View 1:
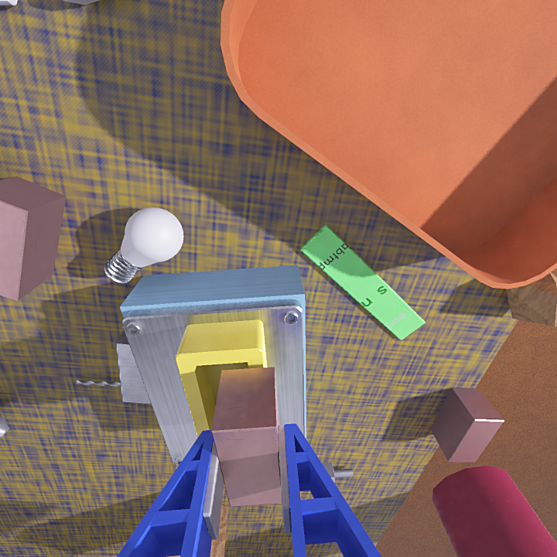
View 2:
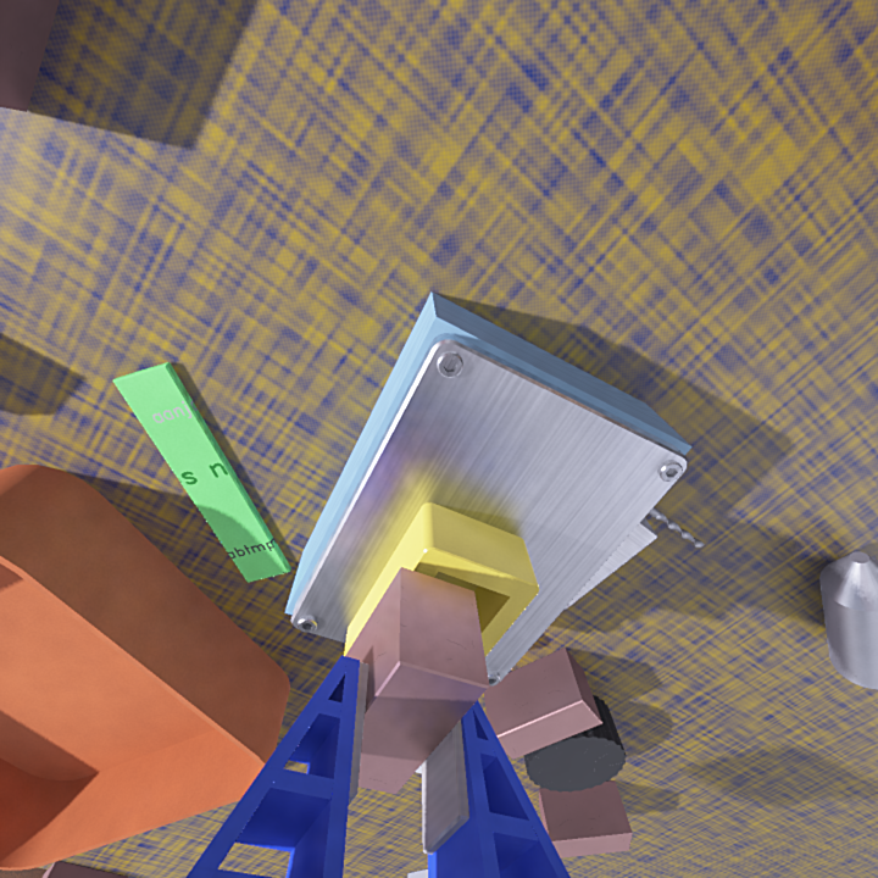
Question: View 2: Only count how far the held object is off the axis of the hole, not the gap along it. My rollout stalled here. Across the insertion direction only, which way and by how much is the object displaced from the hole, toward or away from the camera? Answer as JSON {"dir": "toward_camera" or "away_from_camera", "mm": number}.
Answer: {"dir": "toward_camera", "mm": 5.4}
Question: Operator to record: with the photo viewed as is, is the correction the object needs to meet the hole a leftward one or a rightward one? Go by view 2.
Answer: Rightward
